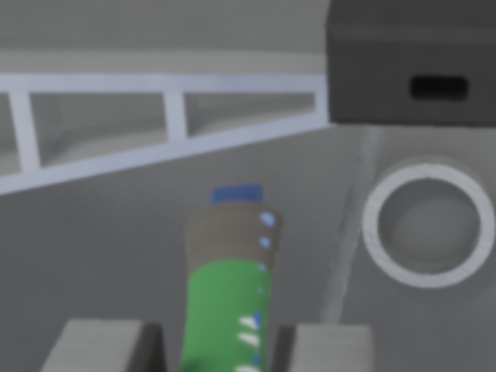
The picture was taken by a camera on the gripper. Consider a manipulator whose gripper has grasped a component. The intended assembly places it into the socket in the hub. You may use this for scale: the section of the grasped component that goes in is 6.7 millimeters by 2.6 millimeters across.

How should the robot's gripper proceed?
Swing the component's tail end 5.6° left, pivoting on its leading end. Turn it 5.4° clockwise, as seen from its tail end. Shift the component 23 mm right and 19 mm closer to the camera. Then push it straight in.
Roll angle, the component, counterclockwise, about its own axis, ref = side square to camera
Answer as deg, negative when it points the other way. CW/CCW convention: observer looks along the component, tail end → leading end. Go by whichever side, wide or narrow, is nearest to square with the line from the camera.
13.4
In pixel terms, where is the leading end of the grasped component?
(237, 193)
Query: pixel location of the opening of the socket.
(439, 88)
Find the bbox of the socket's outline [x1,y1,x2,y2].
[409, 74, 468, 101]
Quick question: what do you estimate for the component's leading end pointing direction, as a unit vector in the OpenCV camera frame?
[-0.11, -0.56, 0.82]
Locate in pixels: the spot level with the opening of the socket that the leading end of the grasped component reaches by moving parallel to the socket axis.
(240, 184)
